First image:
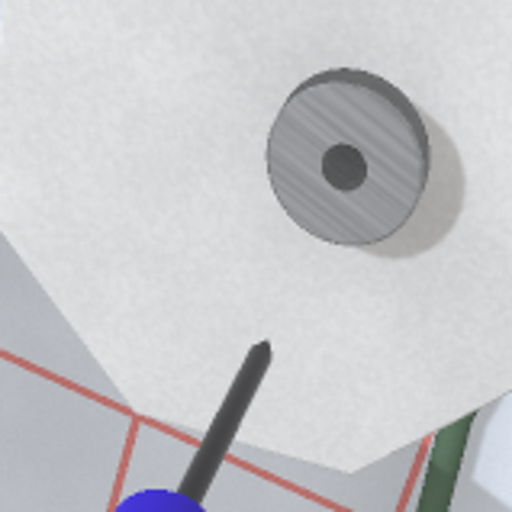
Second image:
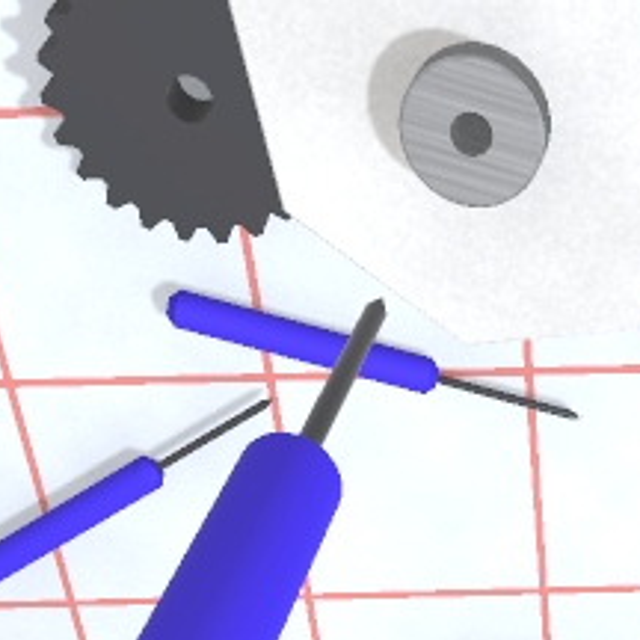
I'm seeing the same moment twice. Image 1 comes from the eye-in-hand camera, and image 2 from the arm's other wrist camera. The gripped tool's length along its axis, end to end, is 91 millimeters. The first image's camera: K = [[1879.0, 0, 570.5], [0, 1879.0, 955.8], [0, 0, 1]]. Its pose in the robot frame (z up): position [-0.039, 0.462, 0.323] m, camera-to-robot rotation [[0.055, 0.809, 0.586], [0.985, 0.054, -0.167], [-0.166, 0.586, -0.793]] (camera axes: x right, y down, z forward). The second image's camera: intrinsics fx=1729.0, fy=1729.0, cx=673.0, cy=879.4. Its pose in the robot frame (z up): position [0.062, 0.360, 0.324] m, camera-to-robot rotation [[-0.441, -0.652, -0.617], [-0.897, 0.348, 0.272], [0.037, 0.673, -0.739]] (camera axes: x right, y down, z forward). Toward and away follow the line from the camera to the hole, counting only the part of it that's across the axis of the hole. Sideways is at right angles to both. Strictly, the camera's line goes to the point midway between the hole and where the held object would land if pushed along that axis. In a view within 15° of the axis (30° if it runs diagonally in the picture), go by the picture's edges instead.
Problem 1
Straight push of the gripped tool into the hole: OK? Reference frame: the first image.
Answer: Yes. It's lined up and straight, so guide it straight in.
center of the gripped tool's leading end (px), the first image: (267, 341)
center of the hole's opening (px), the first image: (344, 167)
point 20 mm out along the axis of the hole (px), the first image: (309, 237)
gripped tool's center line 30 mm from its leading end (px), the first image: (183, 507)
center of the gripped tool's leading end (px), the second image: (381, 299)
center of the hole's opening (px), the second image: (471, 134)
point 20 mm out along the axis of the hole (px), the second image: (439, 197)
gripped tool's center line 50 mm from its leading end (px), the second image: (238, 583)
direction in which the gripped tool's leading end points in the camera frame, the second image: [0.07, -0.65, 0.76]
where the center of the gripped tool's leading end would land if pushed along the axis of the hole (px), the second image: (463, 139)
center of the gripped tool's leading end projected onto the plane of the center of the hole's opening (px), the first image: (354, 165)
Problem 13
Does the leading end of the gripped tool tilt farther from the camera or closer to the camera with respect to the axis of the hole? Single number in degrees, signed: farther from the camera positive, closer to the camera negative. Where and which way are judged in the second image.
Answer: 0
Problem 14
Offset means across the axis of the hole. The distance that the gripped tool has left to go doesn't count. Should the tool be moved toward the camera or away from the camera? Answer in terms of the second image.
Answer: toward the camera
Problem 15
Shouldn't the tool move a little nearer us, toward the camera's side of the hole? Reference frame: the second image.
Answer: Yes
